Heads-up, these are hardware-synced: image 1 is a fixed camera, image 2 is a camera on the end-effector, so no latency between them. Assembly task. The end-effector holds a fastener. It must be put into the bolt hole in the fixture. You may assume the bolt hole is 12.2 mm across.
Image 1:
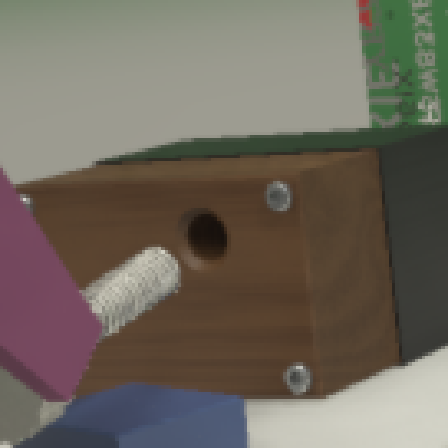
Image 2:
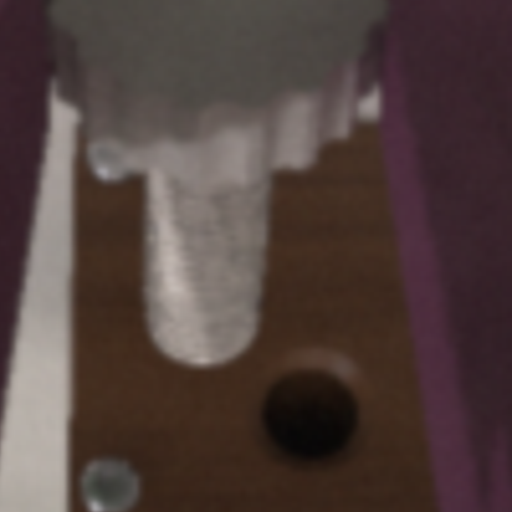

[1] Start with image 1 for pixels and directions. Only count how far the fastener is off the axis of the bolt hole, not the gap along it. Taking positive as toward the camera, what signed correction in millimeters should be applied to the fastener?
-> -12 mm
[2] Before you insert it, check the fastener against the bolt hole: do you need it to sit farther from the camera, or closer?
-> Farther
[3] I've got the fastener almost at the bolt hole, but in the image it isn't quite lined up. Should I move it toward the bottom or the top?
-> top
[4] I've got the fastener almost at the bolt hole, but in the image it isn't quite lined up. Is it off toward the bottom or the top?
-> bottom
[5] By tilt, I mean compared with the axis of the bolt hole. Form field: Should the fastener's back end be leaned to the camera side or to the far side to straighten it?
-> The back end should be leaned 4° to the camera side.
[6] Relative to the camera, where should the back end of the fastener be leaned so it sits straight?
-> Toward the camera
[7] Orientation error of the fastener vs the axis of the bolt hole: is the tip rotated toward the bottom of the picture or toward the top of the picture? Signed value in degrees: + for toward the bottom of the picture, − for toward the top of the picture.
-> -10
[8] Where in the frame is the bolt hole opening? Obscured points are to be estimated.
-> (202,239)
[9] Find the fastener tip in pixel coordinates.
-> (160,271)
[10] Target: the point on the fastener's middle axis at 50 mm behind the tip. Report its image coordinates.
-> (18,362)
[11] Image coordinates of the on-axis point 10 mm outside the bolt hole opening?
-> (178,247)
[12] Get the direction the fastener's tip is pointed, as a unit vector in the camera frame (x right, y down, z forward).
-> [0.44, -0.23, 0.87]
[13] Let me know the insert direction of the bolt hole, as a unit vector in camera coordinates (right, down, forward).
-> [0.44, -0.04, 0.90]
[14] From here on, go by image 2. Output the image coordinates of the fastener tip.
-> (202,317)
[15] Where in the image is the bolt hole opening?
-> (311,409)
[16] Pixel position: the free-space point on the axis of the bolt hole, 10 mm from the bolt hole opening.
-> (315,388)
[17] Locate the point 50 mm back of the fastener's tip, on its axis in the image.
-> (214,38)
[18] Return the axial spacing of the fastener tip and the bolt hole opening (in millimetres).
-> 35 mm
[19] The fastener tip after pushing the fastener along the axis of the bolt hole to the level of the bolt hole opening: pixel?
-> (205,402)
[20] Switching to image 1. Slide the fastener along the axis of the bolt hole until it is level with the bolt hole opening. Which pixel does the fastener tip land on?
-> (246,242)
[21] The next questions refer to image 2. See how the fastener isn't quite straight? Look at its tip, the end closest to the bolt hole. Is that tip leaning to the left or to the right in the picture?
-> Left
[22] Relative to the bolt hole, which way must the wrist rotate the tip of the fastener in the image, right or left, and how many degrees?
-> Right, 2 degrees
